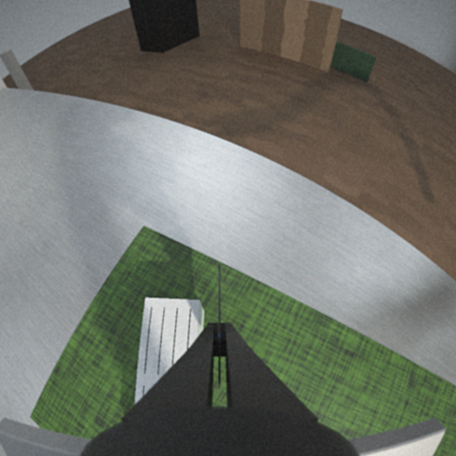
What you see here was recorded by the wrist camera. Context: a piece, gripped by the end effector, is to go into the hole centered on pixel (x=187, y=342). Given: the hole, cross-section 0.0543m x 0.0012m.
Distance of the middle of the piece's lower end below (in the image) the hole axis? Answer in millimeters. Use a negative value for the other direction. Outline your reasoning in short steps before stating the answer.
Tip at (220, 330), hole at (187, 342)
Gap along the axis ≈ 7.1 mm
Pushed straight in, it lands at (220, 331)
Its miss has a component of 10.6 px toward the top of the picture
Scale that way ≈ 1.28 px/mm
Offset = 10.6 / 1.28 = 8.3 mm
=> -8.3

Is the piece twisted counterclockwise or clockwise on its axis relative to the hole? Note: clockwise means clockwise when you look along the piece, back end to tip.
counterclockwise

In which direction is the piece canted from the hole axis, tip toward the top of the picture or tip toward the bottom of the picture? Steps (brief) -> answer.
Tip at (220, 330)
50 mm back along its center line: (219, 328)
If it were straight, that would be at (216, 314)
The difference has a component of 13.8 px toward the bottom of the picture
At about 1.74 px/mm, that's 13.8 / 1.74 = 7.9 mm
Its back end leans asin(7.9 / 50) = 9° that way, so its tip points toward the top of the picture
=> up

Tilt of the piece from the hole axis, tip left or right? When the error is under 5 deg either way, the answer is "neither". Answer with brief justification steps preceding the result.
Tip at (220, 330)
50 mm back along its center line: (219, 328)
If it were straight, that would be at (216, 314)
The difference has a component of 3.4 px right
At about 1.79 px/mm, that's 3.4 / 1.79 = 1.9 mm
Its back end leans asin(1.9 / 50) = 2° that way, so its tip points left
=> neither
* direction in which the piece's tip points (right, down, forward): [0.00, 0.17, 0.99]
